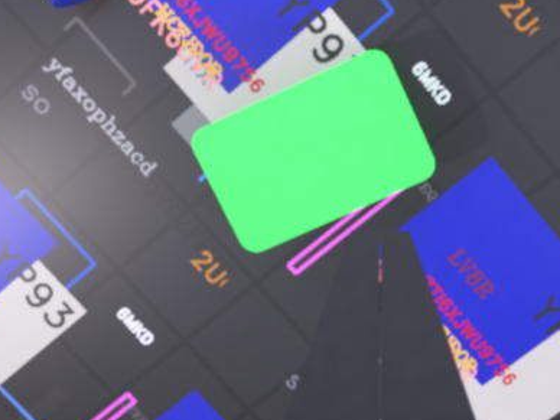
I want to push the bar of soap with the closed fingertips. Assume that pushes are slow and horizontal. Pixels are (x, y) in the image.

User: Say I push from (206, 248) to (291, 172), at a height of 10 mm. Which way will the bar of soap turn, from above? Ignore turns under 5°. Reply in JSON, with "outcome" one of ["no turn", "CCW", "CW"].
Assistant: {"outcome": "no turn"}
